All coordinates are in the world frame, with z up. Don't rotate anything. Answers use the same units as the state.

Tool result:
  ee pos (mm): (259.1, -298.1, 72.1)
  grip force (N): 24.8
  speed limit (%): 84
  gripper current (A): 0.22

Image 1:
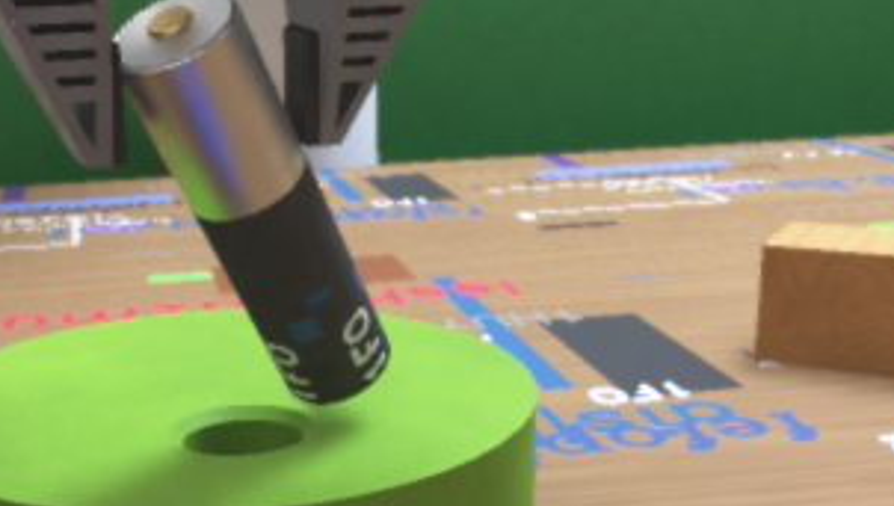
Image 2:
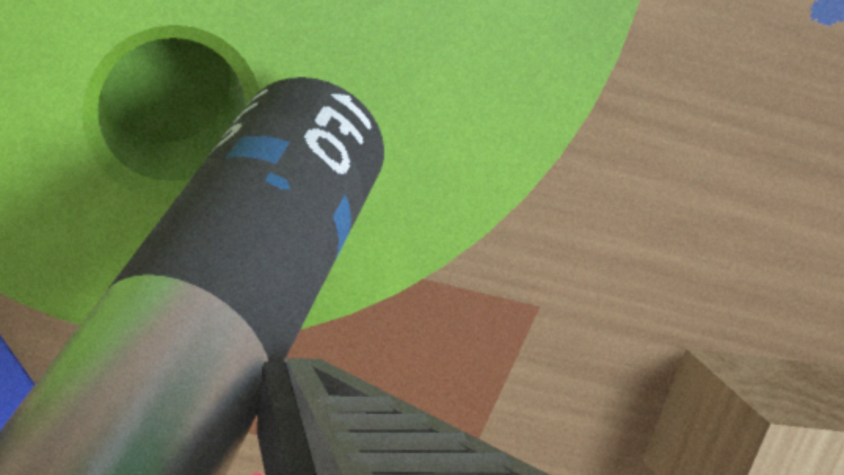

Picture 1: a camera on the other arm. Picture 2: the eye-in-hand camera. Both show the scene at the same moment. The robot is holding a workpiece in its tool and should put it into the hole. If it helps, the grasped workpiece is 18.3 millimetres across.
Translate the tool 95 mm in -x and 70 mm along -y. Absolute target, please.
(164.1, -368.1, 72.1)
